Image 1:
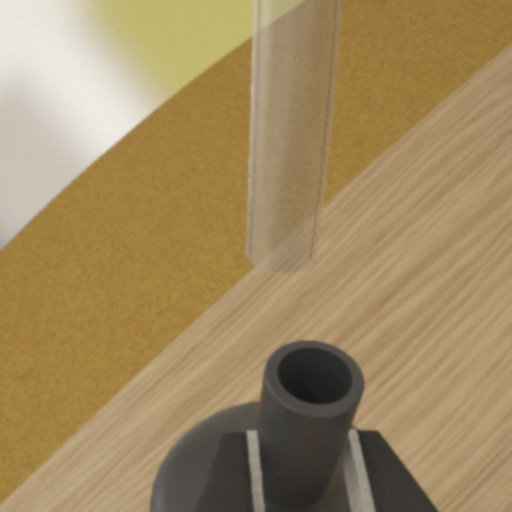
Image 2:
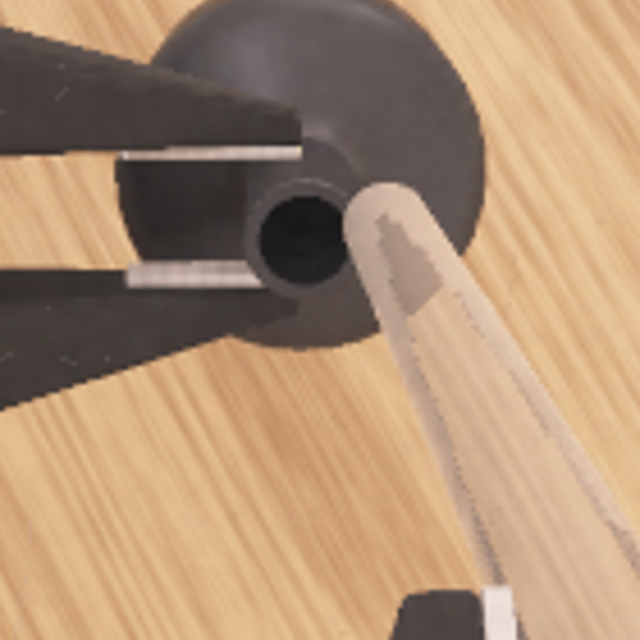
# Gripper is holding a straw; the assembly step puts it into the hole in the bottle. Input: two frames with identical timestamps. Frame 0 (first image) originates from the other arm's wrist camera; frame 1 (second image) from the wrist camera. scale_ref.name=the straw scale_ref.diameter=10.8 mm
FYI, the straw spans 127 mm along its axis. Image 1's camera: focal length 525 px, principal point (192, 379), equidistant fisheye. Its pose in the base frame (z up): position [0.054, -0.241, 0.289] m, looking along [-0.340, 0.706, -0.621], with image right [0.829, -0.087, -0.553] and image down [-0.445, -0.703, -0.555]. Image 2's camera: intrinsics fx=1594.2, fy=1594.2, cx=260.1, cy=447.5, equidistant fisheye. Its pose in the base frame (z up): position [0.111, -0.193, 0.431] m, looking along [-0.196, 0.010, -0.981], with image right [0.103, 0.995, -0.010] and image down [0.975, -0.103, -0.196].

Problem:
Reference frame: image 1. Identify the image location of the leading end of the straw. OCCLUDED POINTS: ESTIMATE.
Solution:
(280, 253)
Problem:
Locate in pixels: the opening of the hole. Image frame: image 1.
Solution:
(315, 374)
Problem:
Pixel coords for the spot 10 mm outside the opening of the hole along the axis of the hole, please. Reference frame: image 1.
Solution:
(325, 330)
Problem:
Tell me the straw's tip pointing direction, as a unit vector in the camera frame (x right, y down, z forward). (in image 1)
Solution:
[0.02, 0.71, 0.71]
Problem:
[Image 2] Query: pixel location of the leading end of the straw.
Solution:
(386, 224)
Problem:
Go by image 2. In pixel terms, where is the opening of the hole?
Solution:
(305, 240)
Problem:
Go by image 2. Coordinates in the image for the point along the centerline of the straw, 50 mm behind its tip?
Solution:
(449, 345)
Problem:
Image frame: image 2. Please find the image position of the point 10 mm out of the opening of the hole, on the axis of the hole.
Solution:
(306, 260)
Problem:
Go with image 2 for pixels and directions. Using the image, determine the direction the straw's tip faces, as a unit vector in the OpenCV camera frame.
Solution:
[-0.04, -0.36, 0.93]
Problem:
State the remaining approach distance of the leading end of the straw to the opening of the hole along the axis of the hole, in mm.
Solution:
16.9 mm
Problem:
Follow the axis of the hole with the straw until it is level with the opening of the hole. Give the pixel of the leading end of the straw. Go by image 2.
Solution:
(378, 195)
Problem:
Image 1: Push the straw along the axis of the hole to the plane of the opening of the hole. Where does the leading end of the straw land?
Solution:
(270, 333)
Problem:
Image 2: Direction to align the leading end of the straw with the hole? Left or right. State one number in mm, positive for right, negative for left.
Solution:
-9.8
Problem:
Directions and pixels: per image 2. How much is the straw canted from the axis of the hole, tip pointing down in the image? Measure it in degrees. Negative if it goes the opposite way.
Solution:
1
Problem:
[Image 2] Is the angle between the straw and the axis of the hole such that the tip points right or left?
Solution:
Left
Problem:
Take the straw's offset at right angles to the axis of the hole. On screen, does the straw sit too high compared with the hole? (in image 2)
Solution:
Yes
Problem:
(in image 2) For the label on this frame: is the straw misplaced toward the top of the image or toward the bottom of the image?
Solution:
Top
